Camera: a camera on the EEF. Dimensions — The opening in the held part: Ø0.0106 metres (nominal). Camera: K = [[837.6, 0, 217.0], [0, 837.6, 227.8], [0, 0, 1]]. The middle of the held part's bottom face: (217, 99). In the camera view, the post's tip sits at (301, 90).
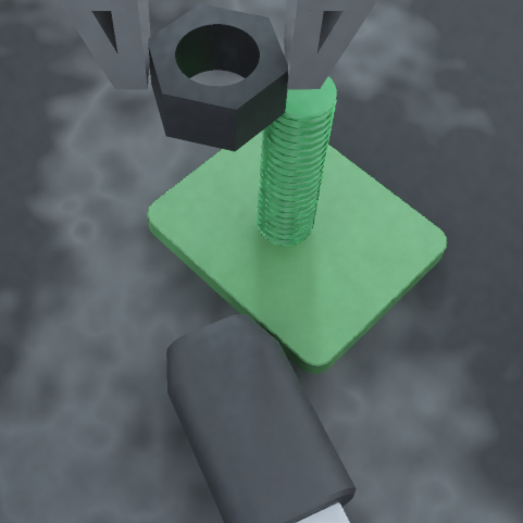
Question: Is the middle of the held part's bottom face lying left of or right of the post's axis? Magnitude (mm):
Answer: Left, 11 mm
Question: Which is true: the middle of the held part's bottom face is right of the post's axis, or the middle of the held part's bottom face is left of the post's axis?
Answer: Left
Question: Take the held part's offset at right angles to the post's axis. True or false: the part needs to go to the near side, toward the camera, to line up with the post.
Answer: False
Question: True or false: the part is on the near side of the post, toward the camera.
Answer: True
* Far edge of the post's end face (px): (302, 64)
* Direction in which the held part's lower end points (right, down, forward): [0.00, 0.54, 0.84]
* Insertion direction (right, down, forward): [0.00, 0.54, 0.84]
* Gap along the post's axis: 1 mm
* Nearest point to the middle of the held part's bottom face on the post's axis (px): (302, 84)
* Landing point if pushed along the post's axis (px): (217, 105)
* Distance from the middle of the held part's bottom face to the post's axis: 12 mm
